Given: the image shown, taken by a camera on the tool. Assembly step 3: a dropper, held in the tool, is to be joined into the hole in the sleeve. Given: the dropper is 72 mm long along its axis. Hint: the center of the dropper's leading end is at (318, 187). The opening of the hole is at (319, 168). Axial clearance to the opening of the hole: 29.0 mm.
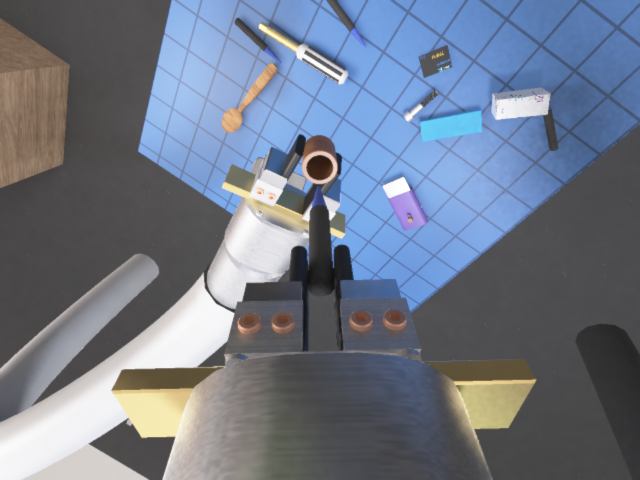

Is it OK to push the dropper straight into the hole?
Yes. It's lined up and straight, so push it straight in.

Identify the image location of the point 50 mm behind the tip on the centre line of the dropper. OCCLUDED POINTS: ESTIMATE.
(320, 248)

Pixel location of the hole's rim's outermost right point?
(333, 167)

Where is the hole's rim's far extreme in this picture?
(320, 180)

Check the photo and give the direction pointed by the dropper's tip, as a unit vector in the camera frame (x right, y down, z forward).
[-0.01, -0.58, 0.82]

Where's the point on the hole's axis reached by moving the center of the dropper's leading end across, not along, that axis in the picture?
(320, 191)

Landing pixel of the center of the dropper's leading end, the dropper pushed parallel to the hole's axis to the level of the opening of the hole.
(318, 164)
